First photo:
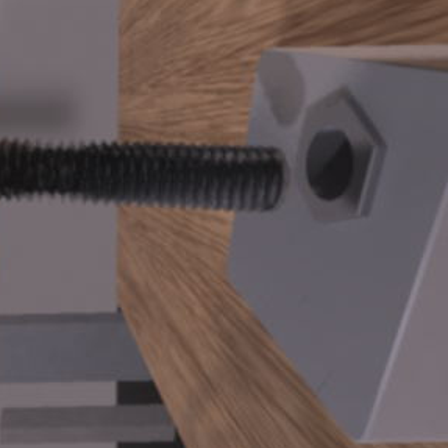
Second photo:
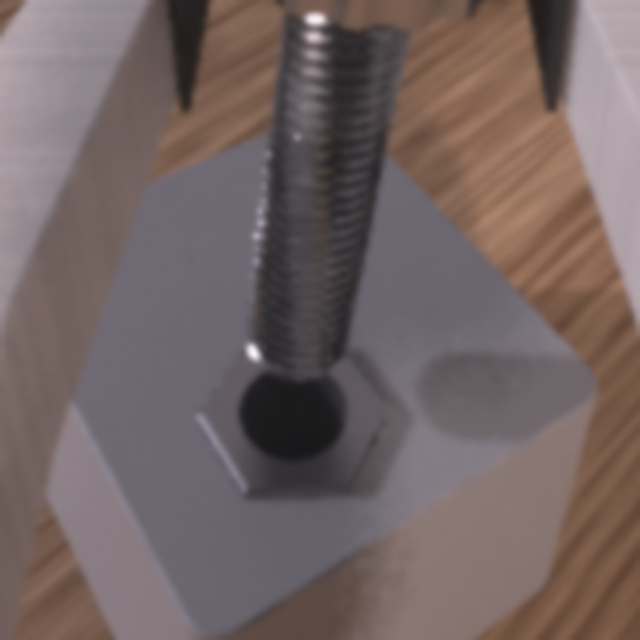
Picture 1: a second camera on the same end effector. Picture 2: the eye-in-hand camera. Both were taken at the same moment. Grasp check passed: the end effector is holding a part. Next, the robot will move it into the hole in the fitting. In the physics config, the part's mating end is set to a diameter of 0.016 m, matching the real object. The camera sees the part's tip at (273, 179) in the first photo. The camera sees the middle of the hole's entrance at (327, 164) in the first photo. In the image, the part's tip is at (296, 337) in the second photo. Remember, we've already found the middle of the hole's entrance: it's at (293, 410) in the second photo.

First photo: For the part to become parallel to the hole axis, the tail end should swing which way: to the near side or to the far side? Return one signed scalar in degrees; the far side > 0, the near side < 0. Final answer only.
-3

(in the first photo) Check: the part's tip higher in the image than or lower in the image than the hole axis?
Lower

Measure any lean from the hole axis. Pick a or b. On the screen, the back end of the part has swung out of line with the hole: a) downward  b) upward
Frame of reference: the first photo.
b

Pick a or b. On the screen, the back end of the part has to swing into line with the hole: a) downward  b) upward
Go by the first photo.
a

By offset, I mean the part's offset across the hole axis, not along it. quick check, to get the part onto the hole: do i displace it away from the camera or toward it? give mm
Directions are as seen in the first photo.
toward the camera, 4.3 mm

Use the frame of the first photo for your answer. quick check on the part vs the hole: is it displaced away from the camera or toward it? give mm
away from the camera, 4.3 mm
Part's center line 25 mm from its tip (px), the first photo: (164, 175)
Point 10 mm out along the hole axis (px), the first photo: (282, 165)
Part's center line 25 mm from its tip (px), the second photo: (315, 222)
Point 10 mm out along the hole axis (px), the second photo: (295, 368)
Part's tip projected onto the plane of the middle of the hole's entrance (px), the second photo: (294, 378)
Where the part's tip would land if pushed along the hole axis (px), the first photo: (315, 178)

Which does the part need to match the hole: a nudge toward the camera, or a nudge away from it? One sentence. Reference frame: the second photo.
It needs a nudge toward the camera.

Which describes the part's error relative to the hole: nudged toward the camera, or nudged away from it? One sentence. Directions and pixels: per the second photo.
It's nudged away from the camera.
